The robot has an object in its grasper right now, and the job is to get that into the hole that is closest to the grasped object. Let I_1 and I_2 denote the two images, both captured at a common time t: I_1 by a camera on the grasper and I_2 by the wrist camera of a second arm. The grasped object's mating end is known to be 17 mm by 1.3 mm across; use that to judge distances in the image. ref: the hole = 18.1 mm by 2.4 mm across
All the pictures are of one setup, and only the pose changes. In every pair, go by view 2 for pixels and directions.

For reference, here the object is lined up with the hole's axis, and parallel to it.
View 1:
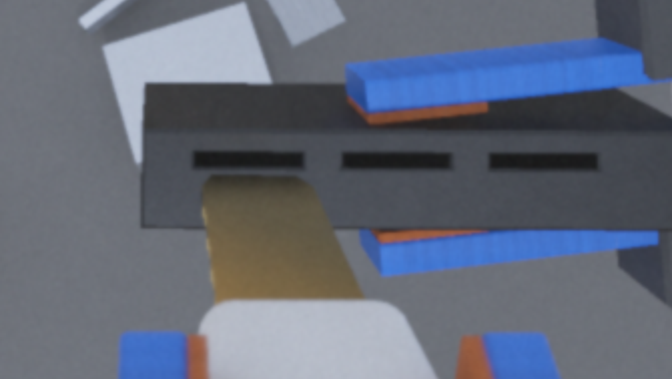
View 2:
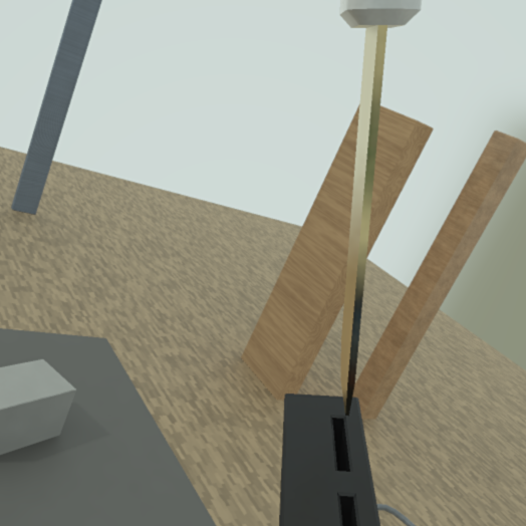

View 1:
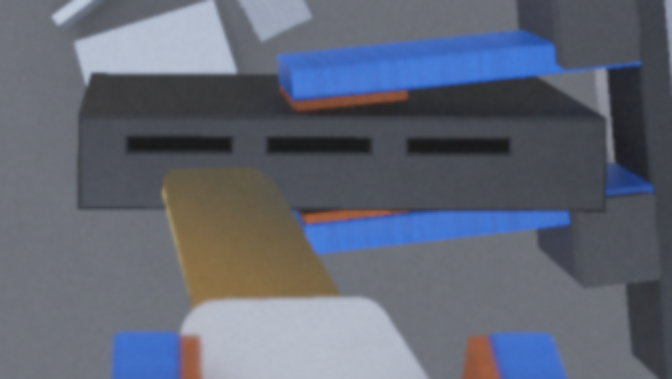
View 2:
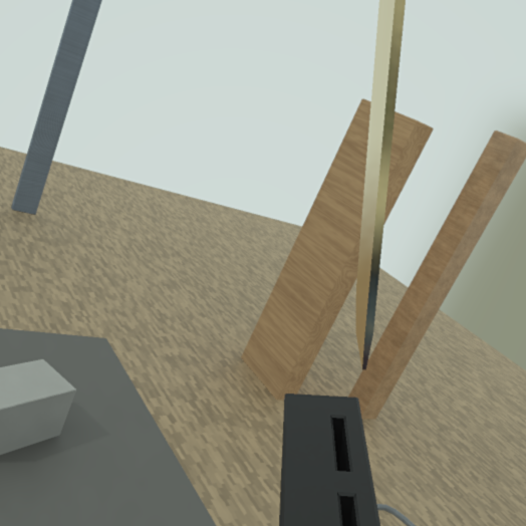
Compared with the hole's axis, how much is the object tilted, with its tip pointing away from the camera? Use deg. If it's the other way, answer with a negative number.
4.0
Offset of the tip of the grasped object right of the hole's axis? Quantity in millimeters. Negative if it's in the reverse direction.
2.2
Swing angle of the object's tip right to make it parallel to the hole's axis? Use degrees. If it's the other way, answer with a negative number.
-0.3
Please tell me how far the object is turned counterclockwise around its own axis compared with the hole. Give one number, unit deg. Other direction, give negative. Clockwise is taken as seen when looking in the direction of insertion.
0.0
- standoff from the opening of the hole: 23.0 mm

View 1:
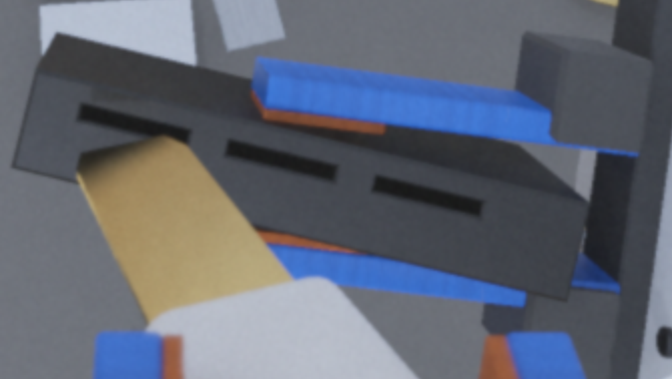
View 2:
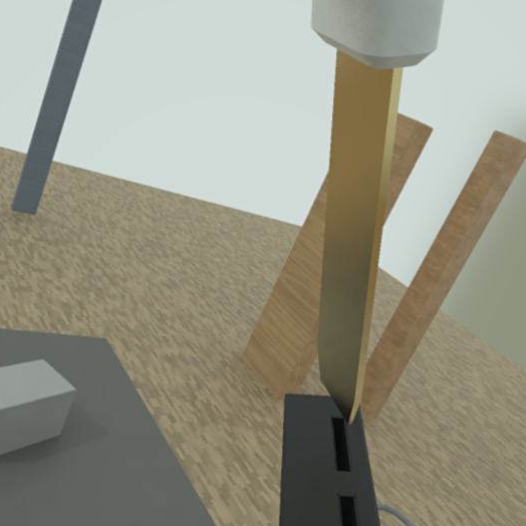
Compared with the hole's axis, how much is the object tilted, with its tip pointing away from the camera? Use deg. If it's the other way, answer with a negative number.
12.9
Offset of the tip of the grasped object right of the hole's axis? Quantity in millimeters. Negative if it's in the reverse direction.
-1.8
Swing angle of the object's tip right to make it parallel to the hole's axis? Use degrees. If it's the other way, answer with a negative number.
0.7
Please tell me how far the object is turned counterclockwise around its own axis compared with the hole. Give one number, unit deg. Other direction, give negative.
21.9
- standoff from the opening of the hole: 8.5 mm

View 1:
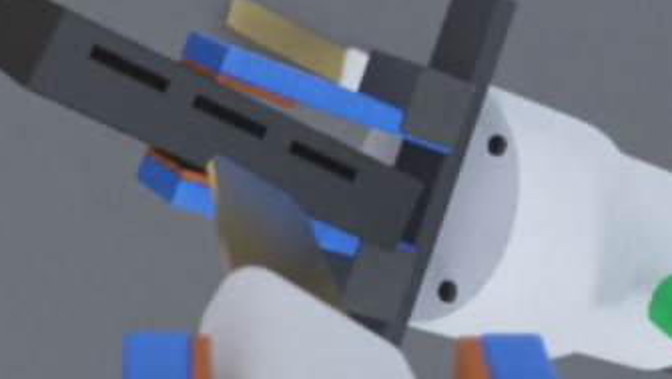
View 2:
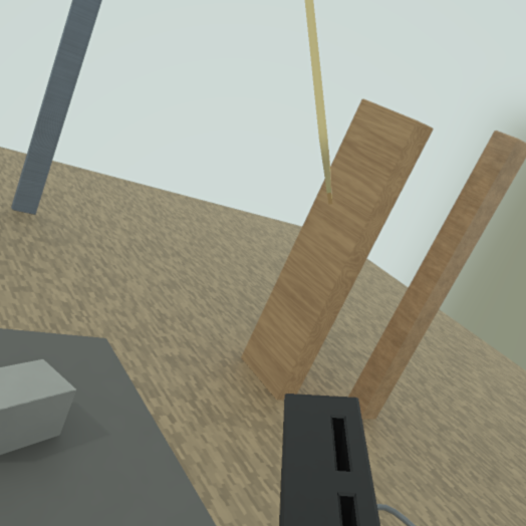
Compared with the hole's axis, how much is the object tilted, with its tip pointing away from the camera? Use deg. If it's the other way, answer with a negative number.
-21.1
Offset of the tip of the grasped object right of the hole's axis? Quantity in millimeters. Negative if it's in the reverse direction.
-5.2
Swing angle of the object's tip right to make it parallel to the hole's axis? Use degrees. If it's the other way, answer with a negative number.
-10.1
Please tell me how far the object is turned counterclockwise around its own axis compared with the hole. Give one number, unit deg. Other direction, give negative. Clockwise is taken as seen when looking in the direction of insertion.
-3.5
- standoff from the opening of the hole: 50.1 mm

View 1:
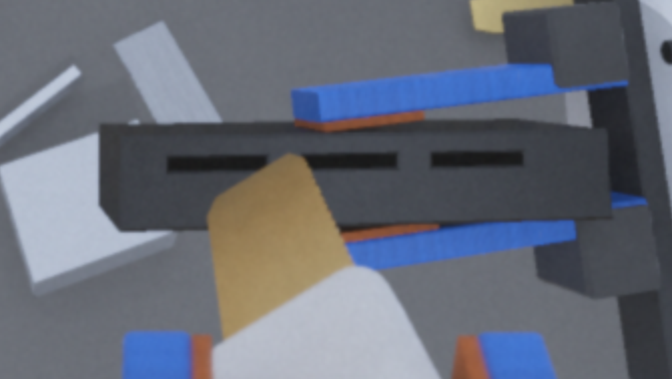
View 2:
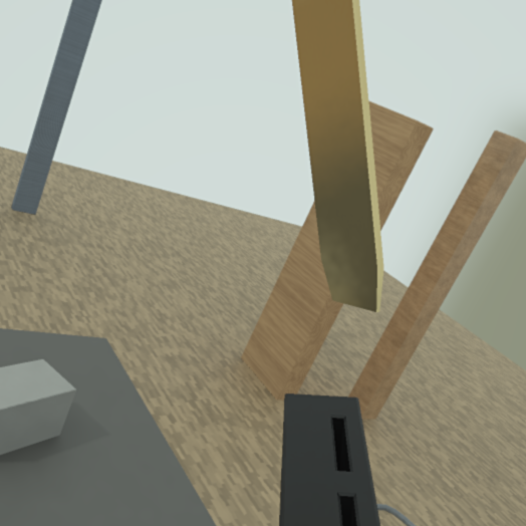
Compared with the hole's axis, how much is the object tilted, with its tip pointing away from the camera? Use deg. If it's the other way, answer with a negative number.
-6.9
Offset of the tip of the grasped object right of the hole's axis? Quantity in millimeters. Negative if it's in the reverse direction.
0.5
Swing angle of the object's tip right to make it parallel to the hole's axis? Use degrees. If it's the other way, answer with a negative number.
-10.2
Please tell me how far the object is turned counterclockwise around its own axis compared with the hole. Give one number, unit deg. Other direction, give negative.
31.7
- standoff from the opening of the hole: 29.5 mm

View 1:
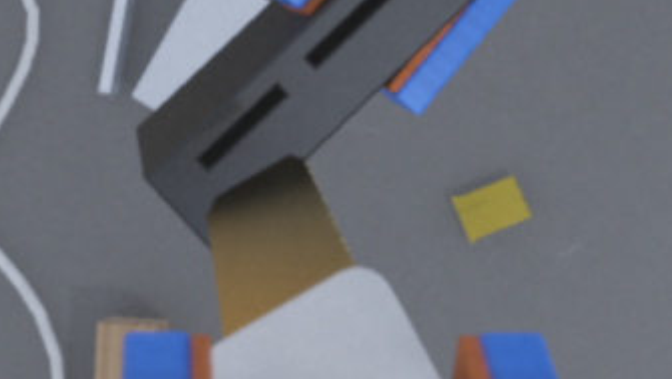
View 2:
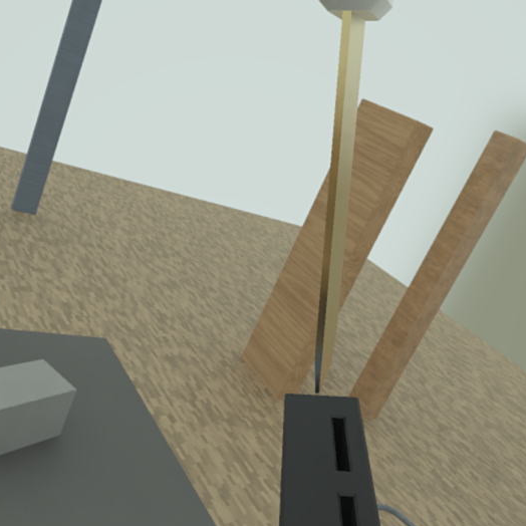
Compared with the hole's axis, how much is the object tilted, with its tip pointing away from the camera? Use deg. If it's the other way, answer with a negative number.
-2.9
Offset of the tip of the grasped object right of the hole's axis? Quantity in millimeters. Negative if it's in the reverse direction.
-4.4
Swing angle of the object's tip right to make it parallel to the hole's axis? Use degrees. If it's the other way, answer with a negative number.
0.9
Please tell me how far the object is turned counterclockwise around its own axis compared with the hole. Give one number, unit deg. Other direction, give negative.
-12.9
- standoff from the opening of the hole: 12.2 mm
